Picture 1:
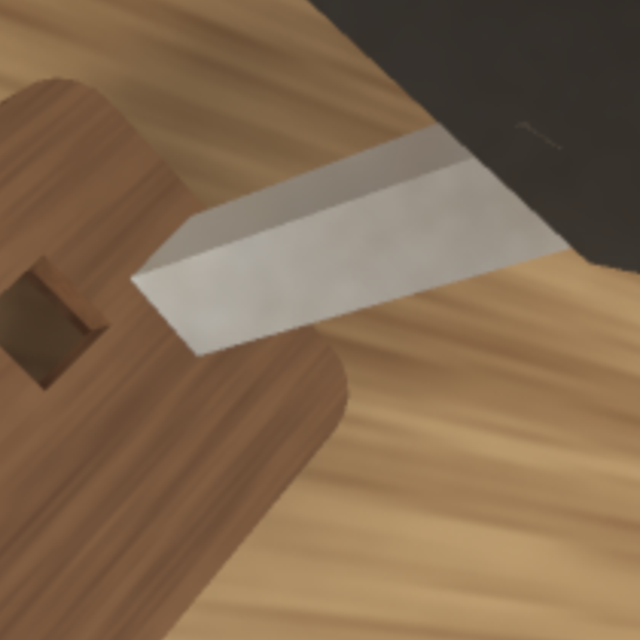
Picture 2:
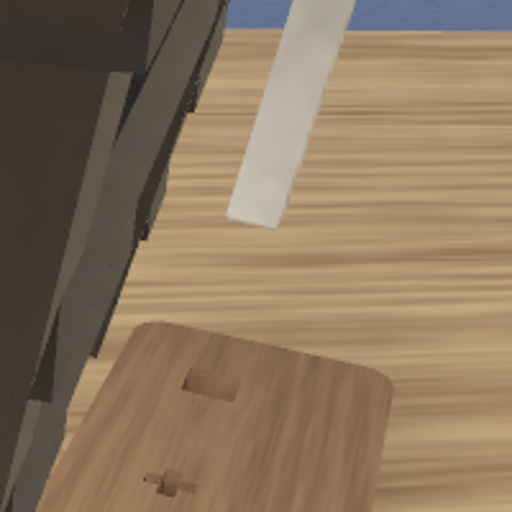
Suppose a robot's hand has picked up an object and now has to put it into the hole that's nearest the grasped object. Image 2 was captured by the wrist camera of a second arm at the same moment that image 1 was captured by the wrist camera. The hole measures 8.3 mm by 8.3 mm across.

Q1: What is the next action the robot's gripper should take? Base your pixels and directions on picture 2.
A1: Tilt the object's tail end 4° left and 10° towards the camera, pivoting on its leading end. Move the object 0.07 cm away from the camera. Then push it straight in.
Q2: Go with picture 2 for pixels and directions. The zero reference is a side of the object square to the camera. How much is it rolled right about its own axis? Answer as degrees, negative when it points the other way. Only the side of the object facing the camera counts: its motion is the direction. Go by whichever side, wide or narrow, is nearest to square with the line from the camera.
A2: -4
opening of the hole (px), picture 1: (44, 322)
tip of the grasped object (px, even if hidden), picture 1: (190, 286)
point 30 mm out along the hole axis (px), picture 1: (212, 273)
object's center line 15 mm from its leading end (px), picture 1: (328, 240)
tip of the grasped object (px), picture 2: (253, 221)
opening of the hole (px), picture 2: (211, 384)
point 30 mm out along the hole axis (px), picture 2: (257, 200)
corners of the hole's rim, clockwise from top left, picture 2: (190, 366), (242, 379), (233, 402), (180, 389)
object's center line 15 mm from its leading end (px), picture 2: (287, 115)
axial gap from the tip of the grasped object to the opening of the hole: 2.72 cm
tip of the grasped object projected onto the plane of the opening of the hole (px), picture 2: (212, 386)
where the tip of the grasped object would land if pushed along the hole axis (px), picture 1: (41, 329)
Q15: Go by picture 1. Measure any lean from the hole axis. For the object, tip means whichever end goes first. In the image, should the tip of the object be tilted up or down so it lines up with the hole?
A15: up
